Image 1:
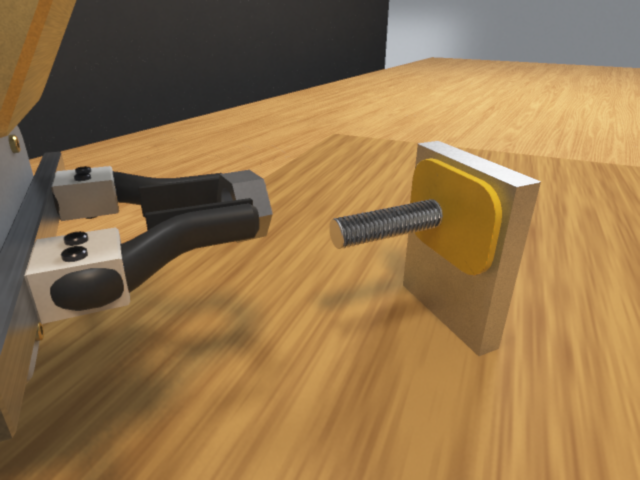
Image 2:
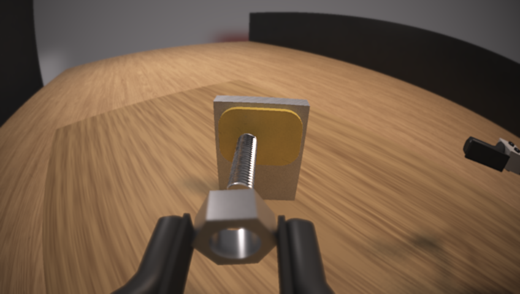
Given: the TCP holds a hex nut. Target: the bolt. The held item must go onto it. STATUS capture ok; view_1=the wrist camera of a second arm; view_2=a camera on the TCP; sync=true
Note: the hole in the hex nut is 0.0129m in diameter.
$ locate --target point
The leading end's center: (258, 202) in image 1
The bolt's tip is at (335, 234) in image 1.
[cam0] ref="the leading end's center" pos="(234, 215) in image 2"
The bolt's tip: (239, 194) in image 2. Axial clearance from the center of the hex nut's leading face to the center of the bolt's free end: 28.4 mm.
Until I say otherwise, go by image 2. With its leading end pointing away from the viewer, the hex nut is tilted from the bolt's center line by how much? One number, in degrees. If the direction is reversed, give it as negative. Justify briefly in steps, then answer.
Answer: Leading end at (234, 215)
10 mm back along its center line: (235, 244)
If it were straight, that would be at (230, 244)
The difference has a component of 1.1 px toward the viewer
At about 2.19 px/mm, that's 1.1 / 2.19 = 0.5 mm
Its back end leans asin(0.5 / 10) = 3° that way, so its leading end points away from the viewer
Answer: 3

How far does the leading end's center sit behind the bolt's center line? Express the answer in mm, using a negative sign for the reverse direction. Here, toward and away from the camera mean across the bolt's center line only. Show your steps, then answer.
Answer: Image 2: leading end at (234, 215), bolt at (239, 194)
Image 1: leading end at (258, 202), bolt at (335, 234)
Let g be the gap along the axis, d the offset away from image 2's camera, and s the offset to the right in image 2
s ≈ -0.7 mm
In image 2 it looks 6.2 mm out along the axis: 0.69 g + 0.73 d = 6.2
In image 1 it looks -15.0 mm across the axis (down is positive): 0.79 d + 0.61 s = -15.0
Solving: g = 28.5 mm, d = -18.4 mm
Answer: -18.4

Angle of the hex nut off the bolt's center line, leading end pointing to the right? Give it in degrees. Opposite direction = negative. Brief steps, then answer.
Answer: Leading end at (234, 215)
10 mm back along its center line: (235, 244)
If it were straight, that would be at (230, 244)
The difference has a component of 4.8 px to the right
At about 4.07 px/mm, that's 4.8 / 4.07 = 1.2 mm
Its back end leans asin(1.2 / 10) = 7° that way, so its leading end points to the left
Answer: -7
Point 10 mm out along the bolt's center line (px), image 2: (237, 211)
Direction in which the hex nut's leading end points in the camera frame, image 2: [-0.09, -0.49, 0.87]
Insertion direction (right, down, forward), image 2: [0.03, -0.52, 0.86]
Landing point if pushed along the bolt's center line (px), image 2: (243, 158)
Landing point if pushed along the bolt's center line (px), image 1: (338, 189)

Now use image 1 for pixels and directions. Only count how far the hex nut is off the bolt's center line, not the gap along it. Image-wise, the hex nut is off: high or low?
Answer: High

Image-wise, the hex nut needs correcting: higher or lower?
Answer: Lower

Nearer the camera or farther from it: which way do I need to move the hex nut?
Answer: Farther from it.

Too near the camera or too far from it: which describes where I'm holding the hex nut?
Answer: Too near the camera.
